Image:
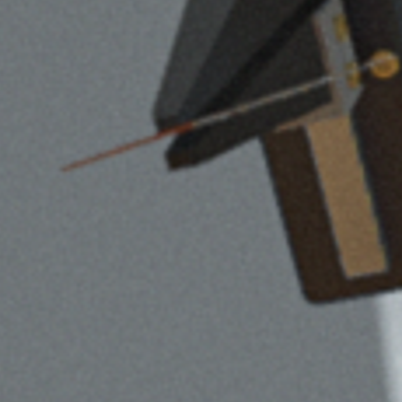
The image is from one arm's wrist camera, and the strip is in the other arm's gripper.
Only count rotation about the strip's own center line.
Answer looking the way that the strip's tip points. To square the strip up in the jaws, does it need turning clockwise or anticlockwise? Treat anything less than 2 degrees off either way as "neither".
Anticlockwise
